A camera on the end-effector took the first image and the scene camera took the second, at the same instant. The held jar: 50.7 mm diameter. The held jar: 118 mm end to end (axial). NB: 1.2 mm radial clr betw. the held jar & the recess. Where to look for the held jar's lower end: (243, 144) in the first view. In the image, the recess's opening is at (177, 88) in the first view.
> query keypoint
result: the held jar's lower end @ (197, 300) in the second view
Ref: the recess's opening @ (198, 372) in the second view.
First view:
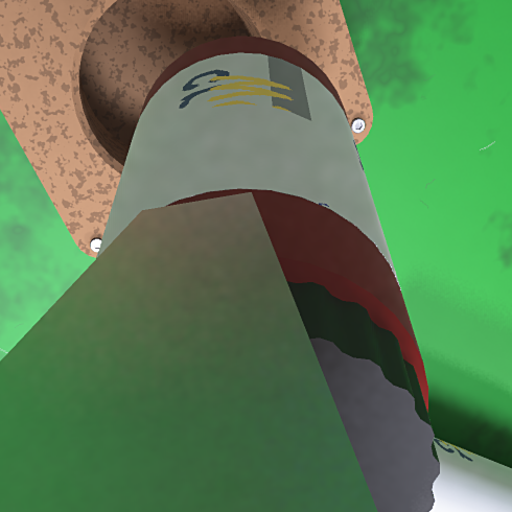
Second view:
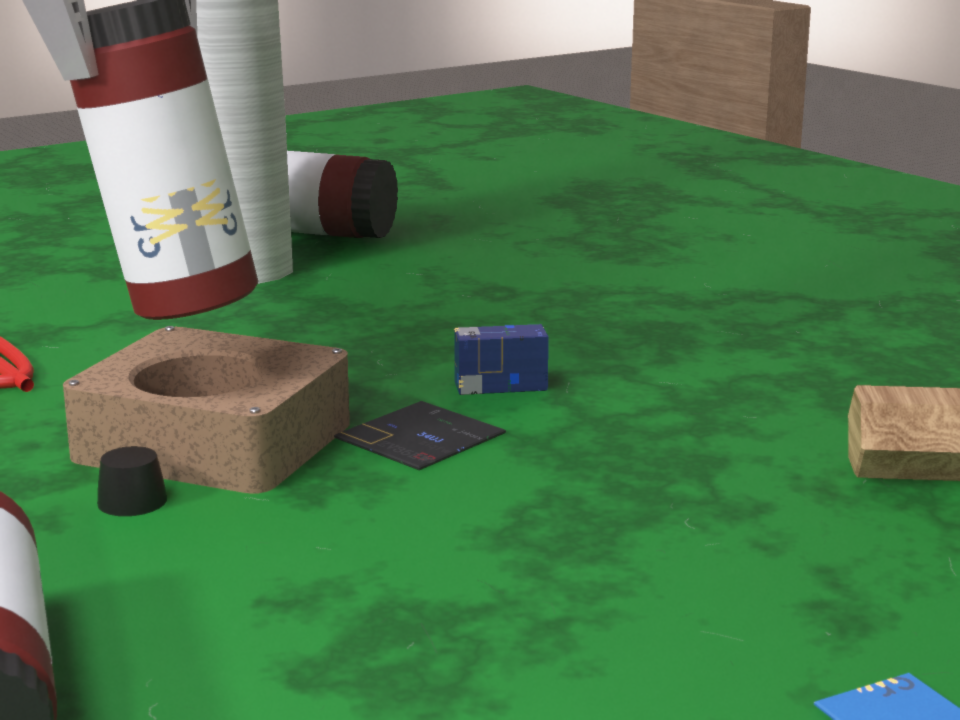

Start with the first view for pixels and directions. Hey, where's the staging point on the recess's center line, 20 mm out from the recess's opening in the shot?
(185, 104)
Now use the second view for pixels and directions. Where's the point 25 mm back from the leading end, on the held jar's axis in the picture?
(181, 240)
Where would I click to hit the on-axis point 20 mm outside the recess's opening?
(195, 326)
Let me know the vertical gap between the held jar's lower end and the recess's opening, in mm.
36
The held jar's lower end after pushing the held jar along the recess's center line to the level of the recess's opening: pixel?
(202, 383)
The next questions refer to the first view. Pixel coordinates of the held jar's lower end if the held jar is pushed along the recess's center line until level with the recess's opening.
(221, 111)
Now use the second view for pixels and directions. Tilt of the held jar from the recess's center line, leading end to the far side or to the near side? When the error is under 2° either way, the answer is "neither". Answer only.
Near side
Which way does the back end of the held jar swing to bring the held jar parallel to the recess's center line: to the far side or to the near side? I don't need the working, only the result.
Near side
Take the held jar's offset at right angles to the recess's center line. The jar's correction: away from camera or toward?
Away from the camera.
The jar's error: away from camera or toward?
Toward the camera.
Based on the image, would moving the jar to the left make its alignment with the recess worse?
No
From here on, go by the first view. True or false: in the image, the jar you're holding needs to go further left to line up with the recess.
True
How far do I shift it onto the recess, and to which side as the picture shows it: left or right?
12 mm to the left
